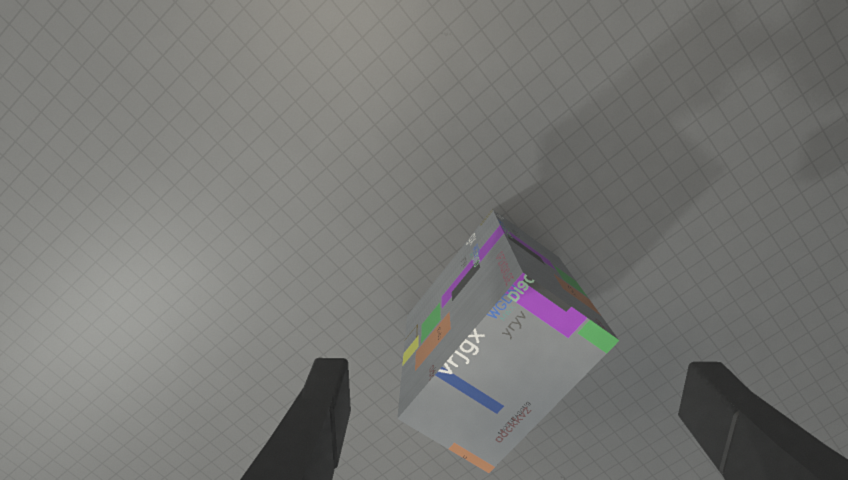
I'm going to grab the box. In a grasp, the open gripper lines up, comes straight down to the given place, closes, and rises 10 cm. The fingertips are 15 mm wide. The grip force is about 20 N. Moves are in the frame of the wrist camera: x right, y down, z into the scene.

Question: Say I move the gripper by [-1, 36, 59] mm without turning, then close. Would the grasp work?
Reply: No

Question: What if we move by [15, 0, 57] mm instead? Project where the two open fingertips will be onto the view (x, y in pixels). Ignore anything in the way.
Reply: [411, 340] and [639, 342]

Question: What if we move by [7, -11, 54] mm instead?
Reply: [389, 314] and [621, 316]

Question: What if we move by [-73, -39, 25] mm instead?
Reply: [135, 240] and [410, 242]

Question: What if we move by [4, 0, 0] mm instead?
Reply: [366, 385] and [698, 389]

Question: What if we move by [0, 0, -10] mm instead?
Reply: [343, 398] and [704, 402]

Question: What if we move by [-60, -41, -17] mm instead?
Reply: [76, 229] and [460, 232]

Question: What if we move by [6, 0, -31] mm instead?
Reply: [357, 433] and [800, 439]
